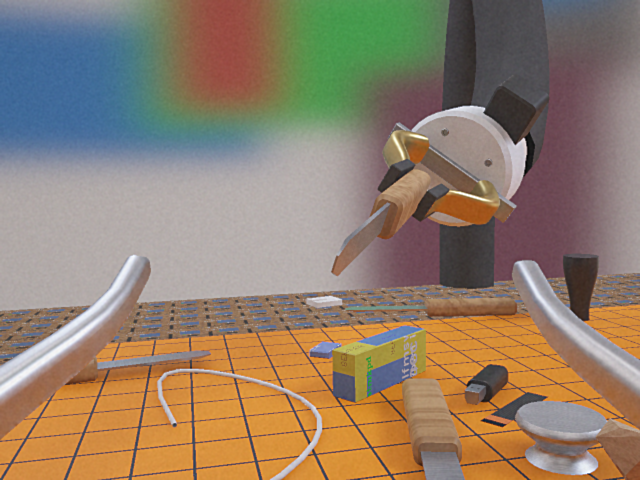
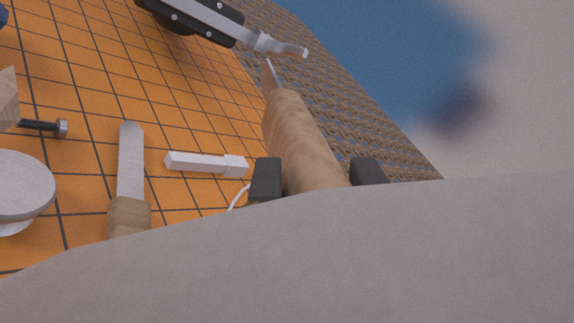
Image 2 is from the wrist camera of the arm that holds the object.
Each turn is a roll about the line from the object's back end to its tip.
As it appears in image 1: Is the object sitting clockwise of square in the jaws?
no
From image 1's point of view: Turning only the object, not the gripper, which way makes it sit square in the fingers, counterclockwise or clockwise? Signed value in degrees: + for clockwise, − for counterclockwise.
14
